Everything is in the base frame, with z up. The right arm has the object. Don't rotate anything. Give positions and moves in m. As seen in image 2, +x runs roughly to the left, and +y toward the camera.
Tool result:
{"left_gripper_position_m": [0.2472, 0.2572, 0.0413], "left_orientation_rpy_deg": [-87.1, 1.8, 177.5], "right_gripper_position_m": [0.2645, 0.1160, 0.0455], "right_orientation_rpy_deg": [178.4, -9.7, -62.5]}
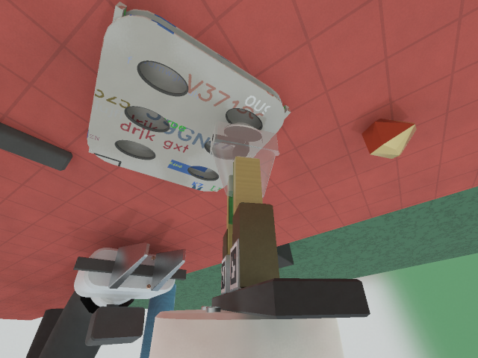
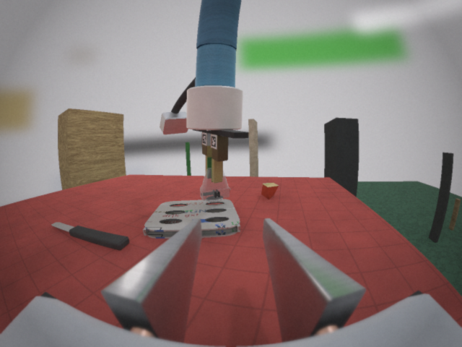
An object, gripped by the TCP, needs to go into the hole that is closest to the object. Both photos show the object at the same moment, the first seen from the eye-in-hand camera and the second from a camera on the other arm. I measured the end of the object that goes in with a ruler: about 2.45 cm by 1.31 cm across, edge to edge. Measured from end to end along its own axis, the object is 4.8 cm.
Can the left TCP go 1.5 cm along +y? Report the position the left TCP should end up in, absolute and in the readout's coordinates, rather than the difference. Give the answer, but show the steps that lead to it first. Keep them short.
Now at [0.2472, 0.2572, 0.0413]
Move by [0.0000, 0.0150, 0.0000]
x: 0.2472 + 0.0000 = 0.2472
y: 0.2572 + 0.0150 = 0.2722
z: 0.0413 + 0.0000 = 0.0413
Final answer: [0.2472, 0.2722, 0.0413]
